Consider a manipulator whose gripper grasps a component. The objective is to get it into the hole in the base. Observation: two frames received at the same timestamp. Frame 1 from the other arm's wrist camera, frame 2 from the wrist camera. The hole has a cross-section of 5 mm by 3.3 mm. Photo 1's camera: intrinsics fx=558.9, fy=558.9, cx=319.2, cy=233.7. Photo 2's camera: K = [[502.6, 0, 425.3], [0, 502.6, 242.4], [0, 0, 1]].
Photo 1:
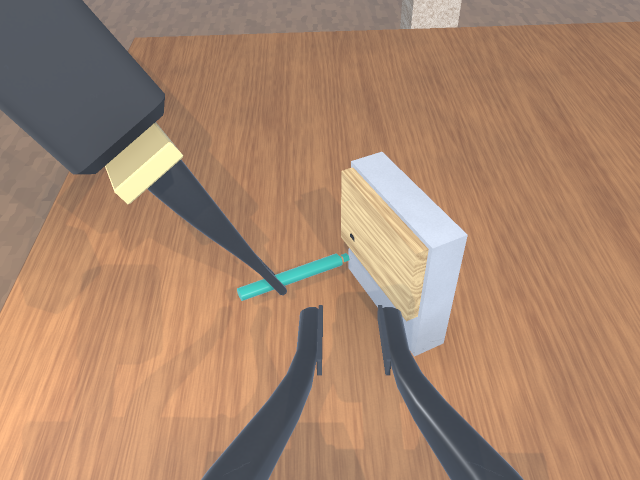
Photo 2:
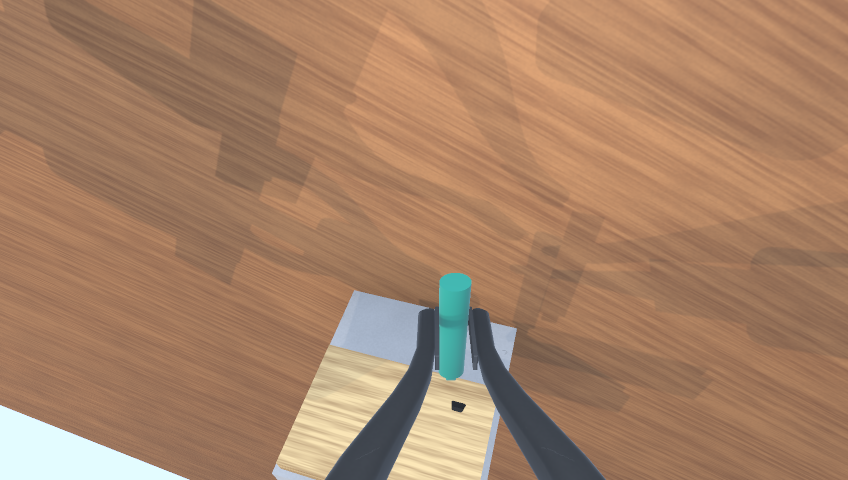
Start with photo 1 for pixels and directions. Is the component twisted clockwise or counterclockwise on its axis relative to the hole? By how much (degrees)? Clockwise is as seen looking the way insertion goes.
counterclockwise, 17 degrees
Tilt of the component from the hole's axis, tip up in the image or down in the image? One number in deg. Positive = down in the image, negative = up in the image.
1
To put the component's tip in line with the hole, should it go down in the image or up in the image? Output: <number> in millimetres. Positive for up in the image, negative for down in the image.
8.2
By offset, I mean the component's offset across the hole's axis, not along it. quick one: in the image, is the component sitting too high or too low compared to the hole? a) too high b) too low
b
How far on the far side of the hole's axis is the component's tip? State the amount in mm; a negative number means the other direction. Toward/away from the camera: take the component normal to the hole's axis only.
2.6
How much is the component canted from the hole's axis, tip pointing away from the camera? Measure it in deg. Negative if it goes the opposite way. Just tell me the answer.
0
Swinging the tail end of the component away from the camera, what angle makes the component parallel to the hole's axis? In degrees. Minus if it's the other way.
0
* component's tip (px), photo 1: (347,256)
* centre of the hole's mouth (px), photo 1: (352,237)
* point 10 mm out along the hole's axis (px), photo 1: (334,243)
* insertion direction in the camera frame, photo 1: [0.90, -0.31, 0.32]
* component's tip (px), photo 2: (450,376)
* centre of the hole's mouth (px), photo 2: (457,406)
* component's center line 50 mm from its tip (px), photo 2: (454,297)
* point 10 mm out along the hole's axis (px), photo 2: (458,394)
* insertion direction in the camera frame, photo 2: [0.02, 0.63, 0.77]
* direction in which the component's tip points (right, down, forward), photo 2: [0.02, 0.62, 0.78]
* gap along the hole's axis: 4.9 mm
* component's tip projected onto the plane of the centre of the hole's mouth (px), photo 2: (450,383)
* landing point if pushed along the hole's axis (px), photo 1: (356,253)
